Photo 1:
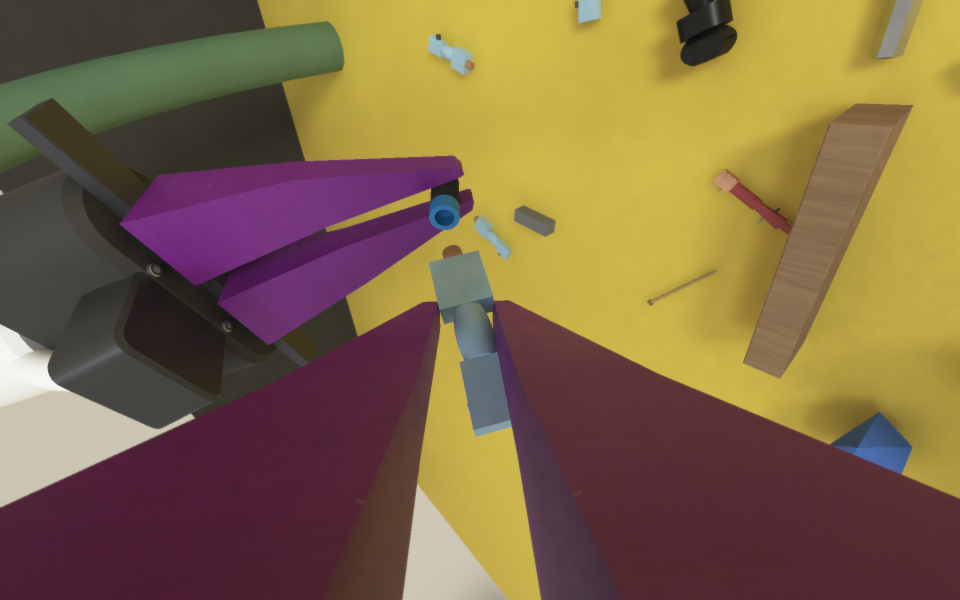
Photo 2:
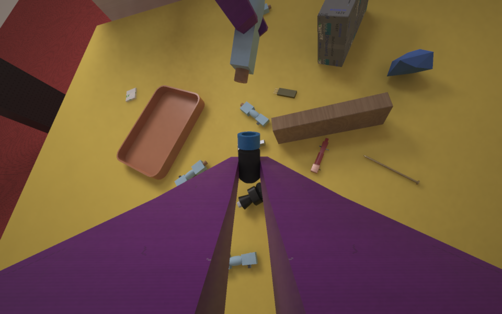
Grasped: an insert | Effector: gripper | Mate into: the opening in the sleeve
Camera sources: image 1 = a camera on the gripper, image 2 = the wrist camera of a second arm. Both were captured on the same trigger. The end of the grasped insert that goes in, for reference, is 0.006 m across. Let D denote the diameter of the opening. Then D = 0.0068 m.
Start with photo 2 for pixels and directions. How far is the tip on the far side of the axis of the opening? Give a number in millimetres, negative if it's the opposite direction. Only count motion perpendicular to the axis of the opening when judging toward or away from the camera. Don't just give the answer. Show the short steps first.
Photo 2: tip at [240, 81], opening at [248, 134]
Photo 1: tip at [451, 251], opening at [444, 217]
Let g be the gap along the axis, d the offset away from photo 2's camera, and s the offset to the right in photo 2
s ≈ -3.2 mm
In photo 2 it looks 23.2 mm out along the axis: 0.97 g + 0.24 d = 23.2
In photo 1 it looks 2.4 mm across the axis (right is positive): 0.92 d + 0.38 s = 2.4
Solving: g = 22.9 mm, d = 3.9 mm
Final answer: 3.9
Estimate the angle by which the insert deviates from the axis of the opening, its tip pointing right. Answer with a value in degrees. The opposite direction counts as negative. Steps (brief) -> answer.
Tip at [240, 81]
30 mm back along its center line: [252, 7]
If it were straight, that would be at [238, 1]
The difference has a component of 14.2 px right
At about 2.45 px/mm, that's 14.2 / 2.45 = 5.8 mm
Its tail end leans asin(5.8 / 30) = 11° that way, so its tip points left
Final answer: -11
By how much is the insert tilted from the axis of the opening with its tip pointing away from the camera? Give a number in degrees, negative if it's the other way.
-9
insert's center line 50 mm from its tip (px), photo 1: [495, 408]
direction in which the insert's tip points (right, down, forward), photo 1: [-0.24, -0.80, 0.54]
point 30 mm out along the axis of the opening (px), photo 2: [247, 63]
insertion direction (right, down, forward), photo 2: [0.01, 0.94, 0.34]
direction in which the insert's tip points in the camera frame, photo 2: [-0.17, 0.97, 0.19]
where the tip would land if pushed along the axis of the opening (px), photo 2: [242, 132]
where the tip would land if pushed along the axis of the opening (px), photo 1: [451, 207]
